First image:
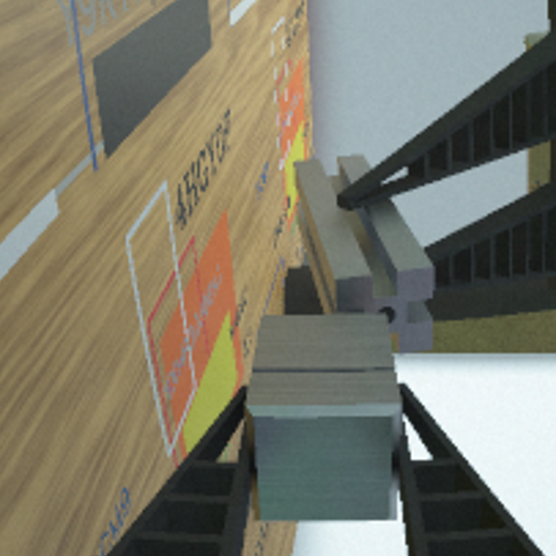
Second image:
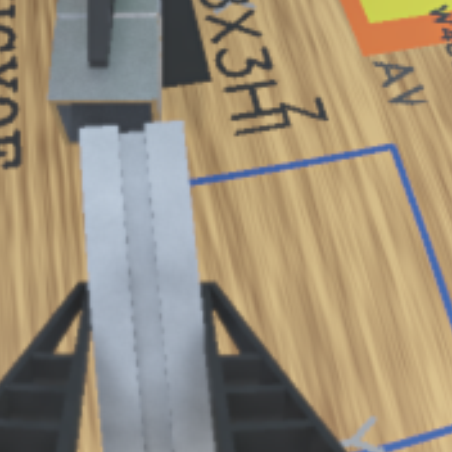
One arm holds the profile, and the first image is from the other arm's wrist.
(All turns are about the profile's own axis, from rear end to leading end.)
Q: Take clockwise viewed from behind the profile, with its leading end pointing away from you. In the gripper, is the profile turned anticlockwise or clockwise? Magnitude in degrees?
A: 0°
